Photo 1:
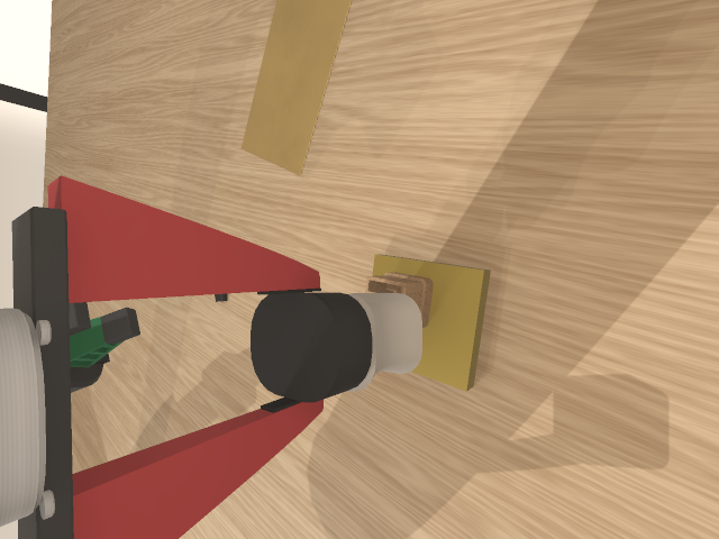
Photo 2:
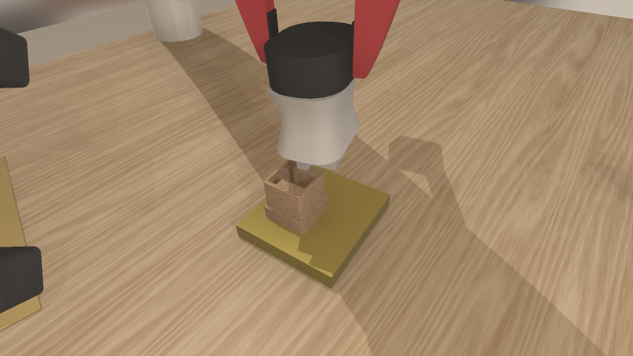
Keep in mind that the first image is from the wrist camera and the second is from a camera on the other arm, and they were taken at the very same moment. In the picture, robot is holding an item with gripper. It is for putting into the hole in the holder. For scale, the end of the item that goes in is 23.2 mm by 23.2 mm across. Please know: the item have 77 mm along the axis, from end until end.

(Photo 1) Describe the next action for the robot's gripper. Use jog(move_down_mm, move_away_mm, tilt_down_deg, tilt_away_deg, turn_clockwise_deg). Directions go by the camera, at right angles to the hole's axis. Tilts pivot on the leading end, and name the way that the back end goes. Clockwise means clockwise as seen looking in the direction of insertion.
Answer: jog(-15.7, 10.1, 3, 1, 10)
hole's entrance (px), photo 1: (382, 302)
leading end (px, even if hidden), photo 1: (396, 327)
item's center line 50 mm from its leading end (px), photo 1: (335, 337)
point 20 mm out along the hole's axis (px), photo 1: (361, 305)
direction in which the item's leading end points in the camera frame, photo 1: [0.60, 0.03, 0.80]
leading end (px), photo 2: (321, 161)
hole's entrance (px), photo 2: (294, 176)
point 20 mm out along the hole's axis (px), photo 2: (292, 150)
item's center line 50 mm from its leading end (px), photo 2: (316, 87)
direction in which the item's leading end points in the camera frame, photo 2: [0.06, 0.77, 0.64]
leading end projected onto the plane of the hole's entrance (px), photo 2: (322, 169)
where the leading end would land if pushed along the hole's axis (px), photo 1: (401, 326)
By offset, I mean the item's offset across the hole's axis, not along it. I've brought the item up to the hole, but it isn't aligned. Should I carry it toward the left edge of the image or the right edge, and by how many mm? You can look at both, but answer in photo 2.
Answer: The left edge, 18 mm
